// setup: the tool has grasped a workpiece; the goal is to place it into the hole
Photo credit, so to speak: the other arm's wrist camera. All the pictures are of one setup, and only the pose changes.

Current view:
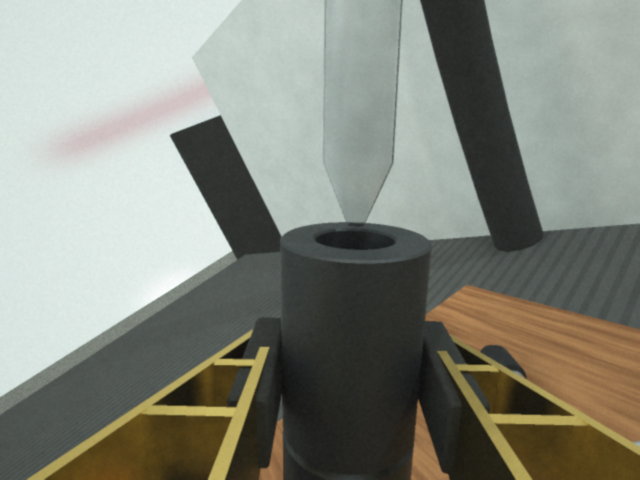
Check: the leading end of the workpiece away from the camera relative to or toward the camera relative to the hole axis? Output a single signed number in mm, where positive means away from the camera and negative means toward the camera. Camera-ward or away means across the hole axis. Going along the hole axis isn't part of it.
1
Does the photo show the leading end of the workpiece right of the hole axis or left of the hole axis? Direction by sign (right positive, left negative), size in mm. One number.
0
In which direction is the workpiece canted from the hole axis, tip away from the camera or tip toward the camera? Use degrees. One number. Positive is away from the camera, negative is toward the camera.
0

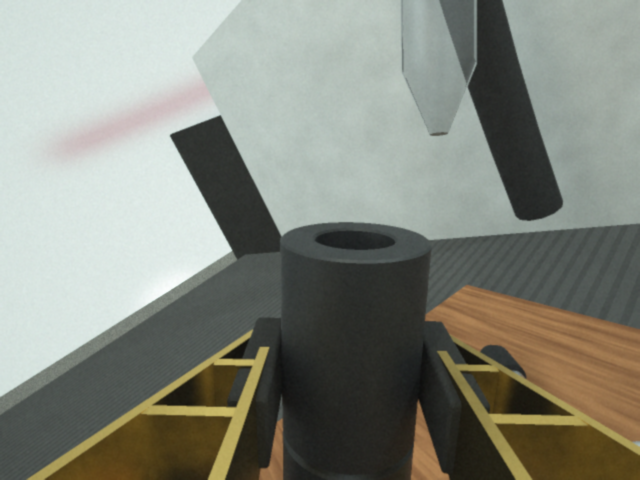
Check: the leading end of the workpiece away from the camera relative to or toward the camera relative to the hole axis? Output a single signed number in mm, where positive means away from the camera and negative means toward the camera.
5
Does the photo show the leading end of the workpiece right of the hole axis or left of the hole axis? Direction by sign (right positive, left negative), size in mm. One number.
14
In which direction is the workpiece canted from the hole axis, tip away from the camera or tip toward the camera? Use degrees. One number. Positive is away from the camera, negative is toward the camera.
-11

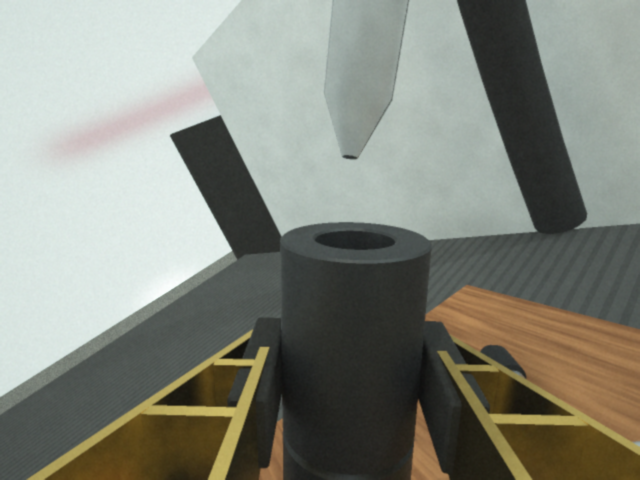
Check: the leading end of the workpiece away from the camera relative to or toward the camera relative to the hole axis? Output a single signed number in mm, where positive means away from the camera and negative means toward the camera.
8
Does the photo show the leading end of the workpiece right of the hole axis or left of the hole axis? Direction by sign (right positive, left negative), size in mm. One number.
-2
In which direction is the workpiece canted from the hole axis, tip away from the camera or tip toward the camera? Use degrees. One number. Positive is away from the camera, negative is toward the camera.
11

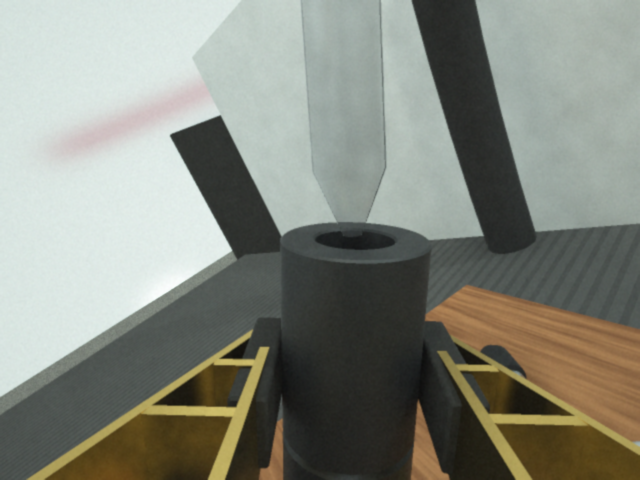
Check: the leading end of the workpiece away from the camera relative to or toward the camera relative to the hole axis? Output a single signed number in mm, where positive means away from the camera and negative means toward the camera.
-4
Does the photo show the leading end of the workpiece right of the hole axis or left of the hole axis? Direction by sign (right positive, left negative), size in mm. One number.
0
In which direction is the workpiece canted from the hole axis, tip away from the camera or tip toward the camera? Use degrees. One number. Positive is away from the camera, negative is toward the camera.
-3

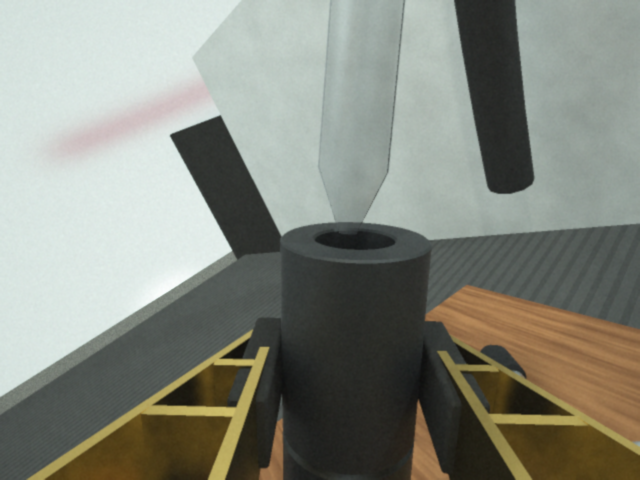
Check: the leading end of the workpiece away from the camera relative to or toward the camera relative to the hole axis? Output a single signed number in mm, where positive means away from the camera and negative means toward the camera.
-1
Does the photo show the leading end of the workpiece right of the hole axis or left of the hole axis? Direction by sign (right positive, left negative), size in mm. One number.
-1
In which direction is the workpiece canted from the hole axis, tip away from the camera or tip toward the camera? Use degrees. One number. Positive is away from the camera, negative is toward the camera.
-8

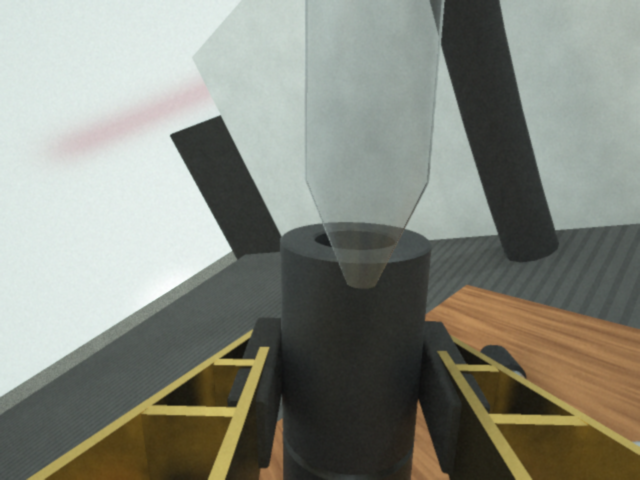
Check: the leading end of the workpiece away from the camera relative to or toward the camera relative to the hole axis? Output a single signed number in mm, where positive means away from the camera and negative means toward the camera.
-32
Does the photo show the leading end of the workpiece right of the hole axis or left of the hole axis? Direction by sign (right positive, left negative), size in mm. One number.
1
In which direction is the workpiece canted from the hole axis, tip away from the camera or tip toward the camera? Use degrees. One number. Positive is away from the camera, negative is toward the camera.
0

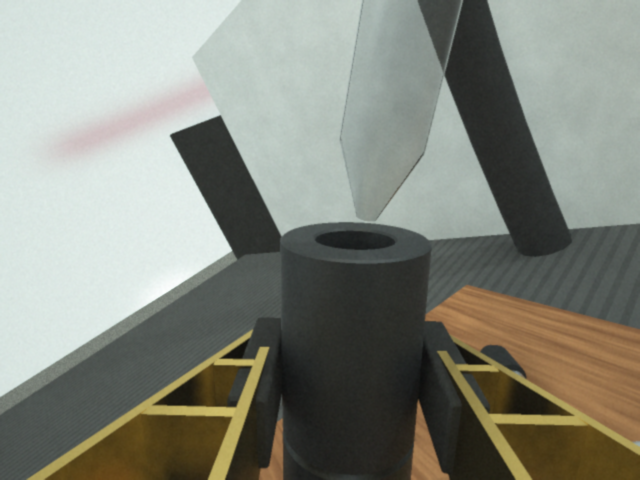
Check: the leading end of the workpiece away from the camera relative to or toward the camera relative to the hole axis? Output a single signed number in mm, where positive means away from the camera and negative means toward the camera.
-10
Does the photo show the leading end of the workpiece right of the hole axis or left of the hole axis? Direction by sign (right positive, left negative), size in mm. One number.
2
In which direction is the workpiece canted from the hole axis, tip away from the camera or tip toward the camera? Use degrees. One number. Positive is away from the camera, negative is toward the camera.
7
